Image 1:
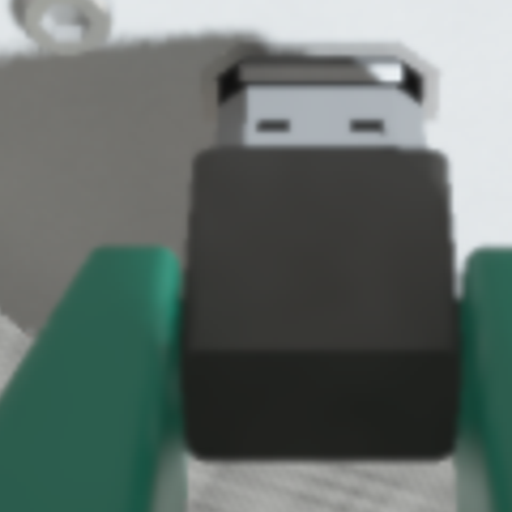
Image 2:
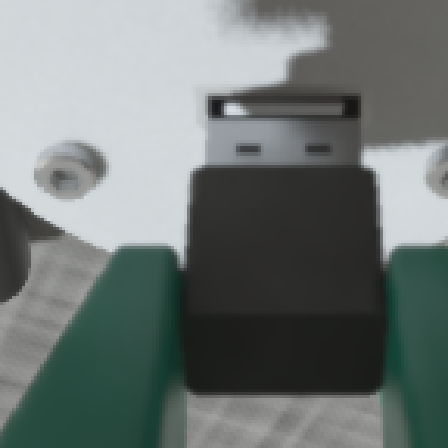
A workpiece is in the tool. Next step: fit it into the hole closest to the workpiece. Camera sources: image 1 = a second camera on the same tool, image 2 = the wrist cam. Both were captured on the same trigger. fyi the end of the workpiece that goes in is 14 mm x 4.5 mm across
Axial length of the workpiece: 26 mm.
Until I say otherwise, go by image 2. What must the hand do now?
It's lined up and straight, so slide it straight in.
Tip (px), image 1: [320, 110]
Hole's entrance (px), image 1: [320, 81]
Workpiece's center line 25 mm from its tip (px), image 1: [320, 389]
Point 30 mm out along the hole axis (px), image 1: [320, 416]
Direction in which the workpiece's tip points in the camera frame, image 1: [0.00, -0.72, 0.70]
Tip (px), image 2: [283, 137]
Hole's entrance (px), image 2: [283, 115]
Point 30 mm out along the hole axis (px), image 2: [284, 359]
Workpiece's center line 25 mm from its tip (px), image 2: [283, 342]
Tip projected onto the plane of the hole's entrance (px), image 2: [283, 116]
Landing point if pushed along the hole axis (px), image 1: [320, 80]
